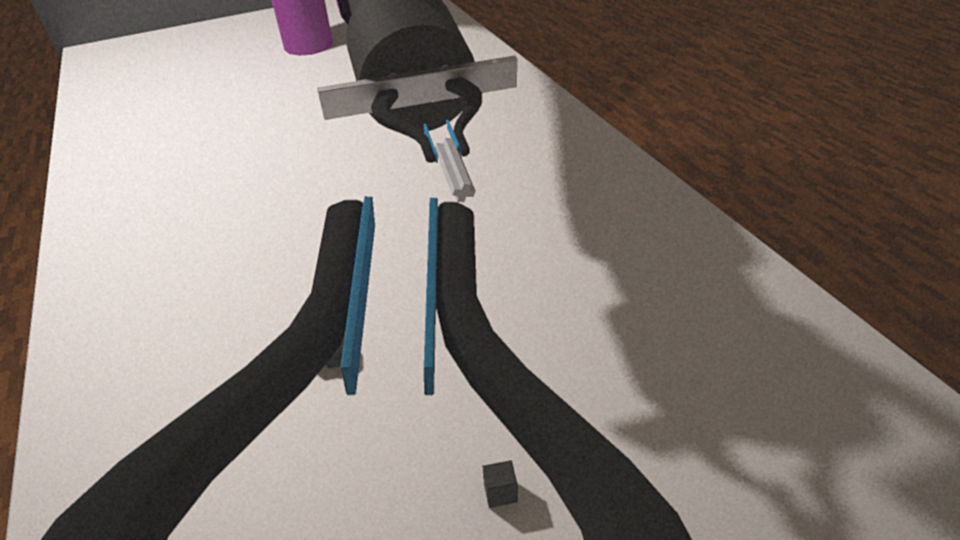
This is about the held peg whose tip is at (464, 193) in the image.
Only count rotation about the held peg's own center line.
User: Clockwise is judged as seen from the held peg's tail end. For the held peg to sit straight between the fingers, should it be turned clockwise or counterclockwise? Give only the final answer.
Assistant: clockwise

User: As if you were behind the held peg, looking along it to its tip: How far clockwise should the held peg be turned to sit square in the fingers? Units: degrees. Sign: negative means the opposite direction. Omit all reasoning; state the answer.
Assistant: 20

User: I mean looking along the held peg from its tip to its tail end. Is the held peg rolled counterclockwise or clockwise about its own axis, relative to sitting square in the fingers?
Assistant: clockwise

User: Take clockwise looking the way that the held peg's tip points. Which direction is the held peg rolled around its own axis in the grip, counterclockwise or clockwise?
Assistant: counterclockwise
